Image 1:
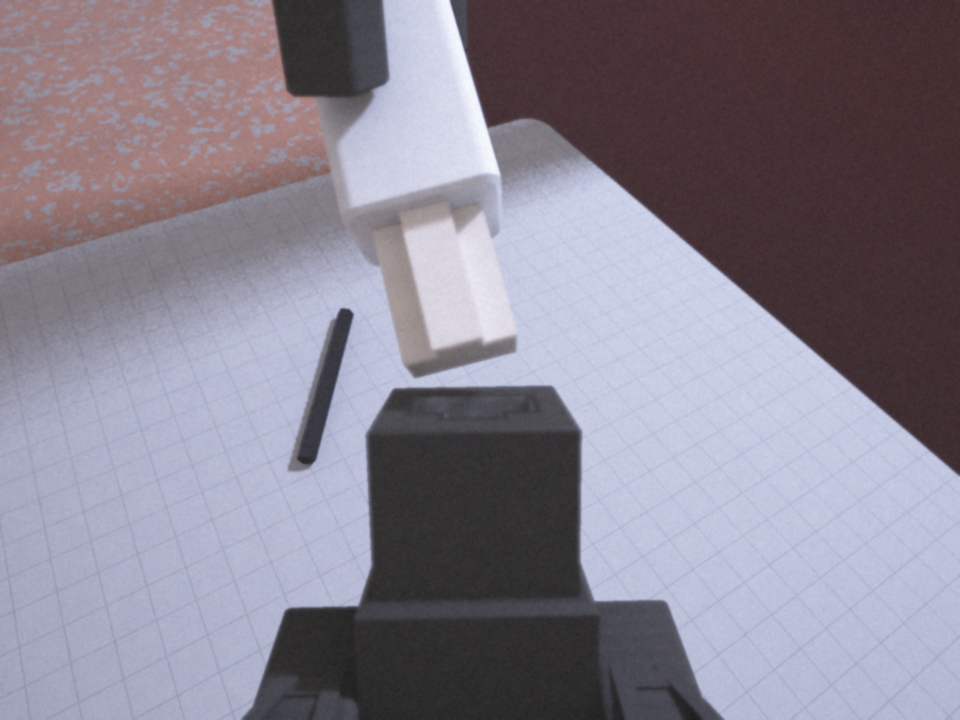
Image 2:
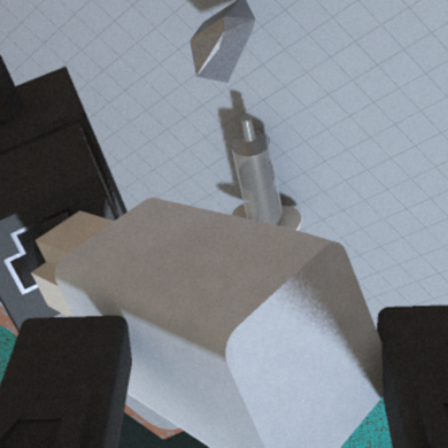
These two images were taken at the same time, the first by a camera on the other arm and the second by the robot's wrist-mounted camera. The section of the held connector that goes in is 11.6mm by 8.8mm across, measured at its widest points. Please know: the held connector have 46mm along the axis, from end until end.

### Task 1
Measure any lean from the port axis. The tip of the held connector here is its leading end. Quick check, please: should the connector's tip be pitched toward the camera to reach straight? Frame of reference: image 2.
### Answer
Yes
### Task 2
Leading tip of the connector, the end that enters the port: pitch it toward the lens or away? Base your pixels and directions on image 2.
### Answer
Toward the lens
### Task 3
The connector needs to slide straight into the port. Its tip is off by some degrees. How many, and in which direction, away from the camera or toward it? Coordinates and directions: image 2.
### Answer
18 degrees, away from the camera.
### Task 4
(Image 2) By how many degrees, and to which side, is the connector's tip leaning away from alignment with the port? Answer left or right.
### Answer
20 degrees, left
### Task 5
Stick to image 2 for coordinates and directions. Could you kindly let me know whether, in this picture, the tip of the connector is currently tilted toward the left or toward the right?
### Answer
The tip is tilted toward the left.
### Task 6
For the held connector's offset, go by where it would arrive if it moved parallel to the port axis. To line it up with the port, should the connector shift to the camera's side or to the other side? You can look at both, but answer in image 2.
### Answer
the other side
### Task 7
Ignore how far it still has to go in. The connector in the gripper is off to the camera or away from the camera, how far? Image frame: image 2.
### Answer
To the camera, 1 mm.
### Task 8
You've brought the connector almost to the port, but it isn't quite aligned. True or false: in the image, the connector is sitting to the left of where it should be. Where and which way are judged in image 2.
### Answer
False
